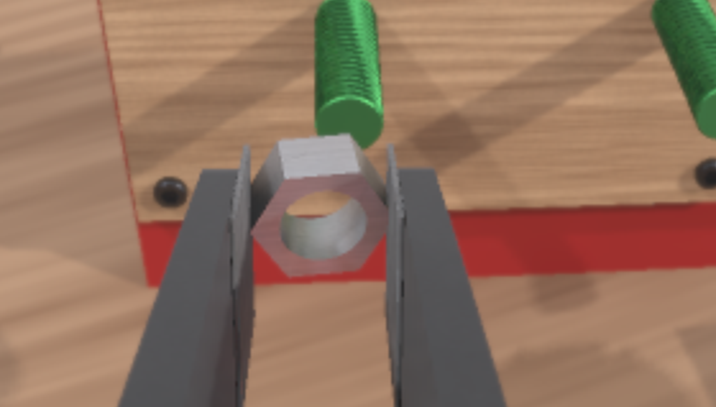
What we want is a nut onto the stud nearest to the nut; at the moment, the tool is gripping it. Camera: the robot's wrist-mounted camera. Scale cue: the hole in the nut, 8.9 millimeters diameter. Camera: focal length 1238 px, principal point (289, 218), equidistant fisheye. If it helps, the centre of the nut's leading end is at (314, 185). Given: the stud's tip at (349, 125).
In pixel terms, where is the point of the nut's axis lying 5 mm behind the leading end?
(320, 215)
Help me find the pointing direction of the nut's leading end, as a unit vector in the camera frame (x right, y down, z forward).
[-0.11, -0.62, 0.77]
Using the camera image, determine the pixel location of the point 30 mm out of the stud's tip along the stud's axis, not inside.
(354, 312)
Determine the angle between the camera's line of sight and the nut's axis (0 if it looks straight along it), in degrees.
38
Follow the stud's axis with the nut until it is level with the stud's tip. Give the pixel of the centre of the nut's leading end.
(314, 128)
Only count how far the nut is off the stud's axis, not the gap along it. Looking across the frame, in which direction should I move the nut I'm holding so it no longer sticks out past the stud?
To the right.
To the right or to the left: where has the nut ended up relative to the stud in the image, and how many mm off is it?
To the left, 3.8 mm
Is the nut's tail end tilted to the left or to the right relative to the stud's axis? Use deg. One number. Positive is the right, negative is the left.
8
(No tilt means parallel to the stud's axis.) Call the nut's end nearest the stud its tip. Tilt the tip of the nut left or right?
Right
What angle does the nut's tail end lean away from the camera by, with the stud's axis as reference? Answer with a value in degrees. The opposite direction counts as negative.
0
